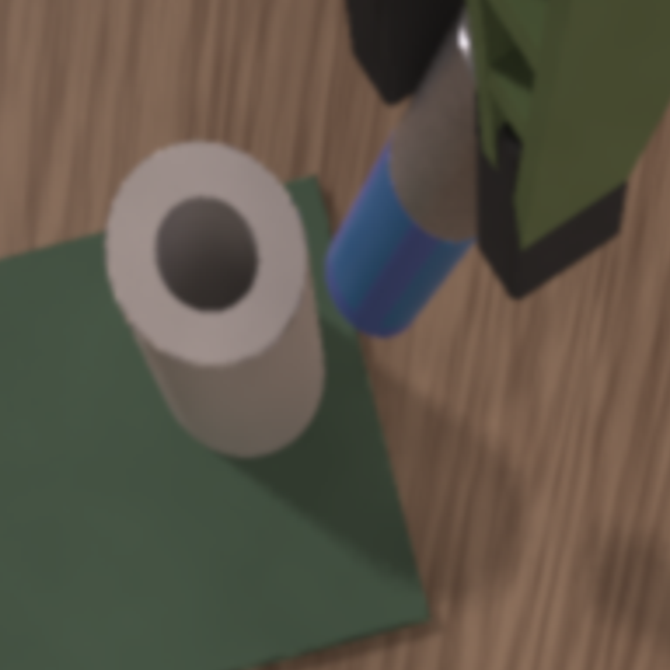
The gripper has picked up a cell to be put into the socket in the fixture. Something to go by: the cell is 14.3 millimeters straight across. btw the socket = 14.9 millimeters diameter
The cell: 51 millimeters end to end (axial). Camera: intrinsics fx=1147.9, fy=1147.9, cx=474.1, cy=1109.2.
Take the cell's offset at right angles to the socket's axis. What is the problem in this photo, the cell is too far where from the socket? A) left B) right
B

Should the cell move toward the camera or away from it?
away

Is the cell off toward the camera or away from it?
toward

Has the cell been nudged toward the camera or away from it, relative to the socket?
Toward it

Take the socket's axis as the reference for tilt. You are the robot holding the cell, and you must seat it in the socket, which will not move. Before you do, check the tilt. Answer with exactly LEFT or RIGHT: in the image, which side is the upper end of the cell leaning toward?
RIGHT
